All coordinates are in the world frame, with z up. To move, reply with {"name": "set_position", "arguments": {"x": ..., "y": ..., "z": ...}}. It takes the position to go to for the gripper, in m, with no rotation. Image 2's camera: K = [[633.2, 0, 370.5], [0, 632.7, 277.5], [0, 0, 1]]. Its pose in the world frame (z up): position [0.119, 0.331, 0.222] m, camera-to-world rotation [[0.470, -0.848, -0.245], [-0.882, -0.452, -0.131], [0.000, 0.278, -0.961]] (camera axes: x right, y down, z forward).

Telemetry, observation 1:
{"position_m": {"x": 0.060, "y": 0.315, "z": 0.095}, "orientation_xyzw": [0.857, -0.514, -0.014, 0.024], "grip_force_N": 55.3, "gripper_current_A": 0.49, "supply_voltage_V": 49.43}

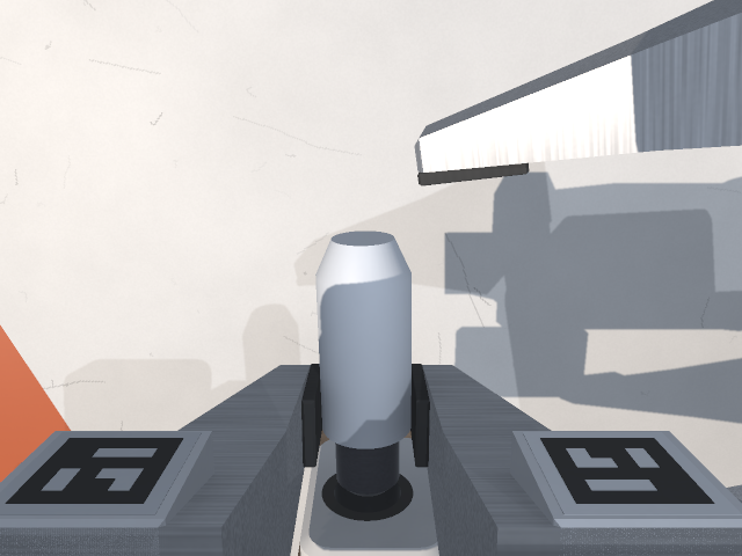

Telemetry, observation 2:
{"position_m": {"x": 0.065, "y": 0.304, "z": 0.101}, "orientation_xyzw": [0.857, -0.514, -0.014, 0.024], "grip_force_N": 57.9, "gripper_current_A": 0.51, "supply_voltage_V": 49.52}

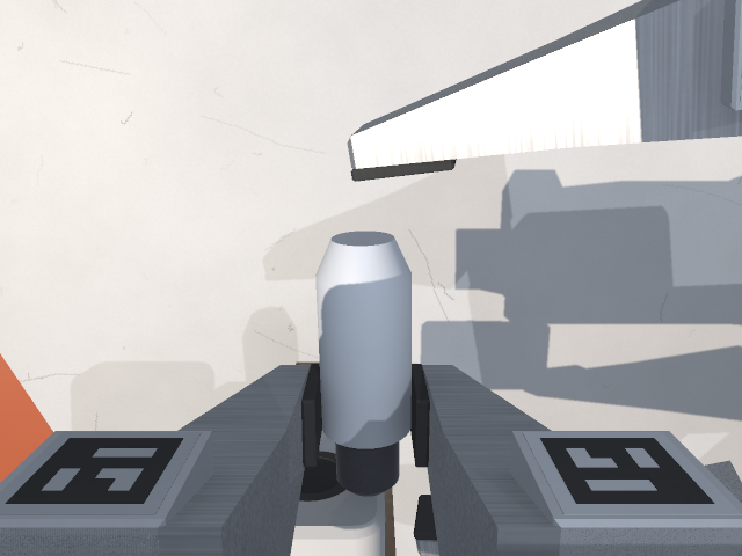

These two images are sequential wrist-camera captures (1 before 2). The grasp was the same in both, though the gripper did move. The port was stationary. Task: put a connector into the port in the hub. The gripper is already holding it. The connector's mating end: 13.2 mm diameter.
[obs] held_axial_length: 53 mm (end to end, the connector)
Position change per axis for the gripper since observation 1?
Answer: {"x": 0.005, "y": -0.011, "z": 0.006}
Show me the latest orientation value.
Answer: [0.857, -0.514, -0.014, 0.024]
